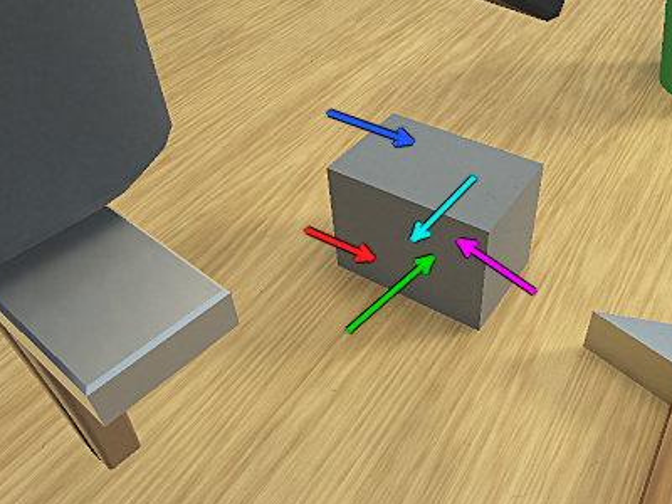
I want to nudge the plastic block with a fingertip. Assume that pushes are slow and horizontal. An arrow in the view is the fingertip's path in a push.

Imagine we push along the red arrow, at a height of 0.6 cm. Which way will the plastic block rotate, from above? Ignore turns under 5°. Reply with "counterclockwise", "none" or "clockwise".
counterclockwise
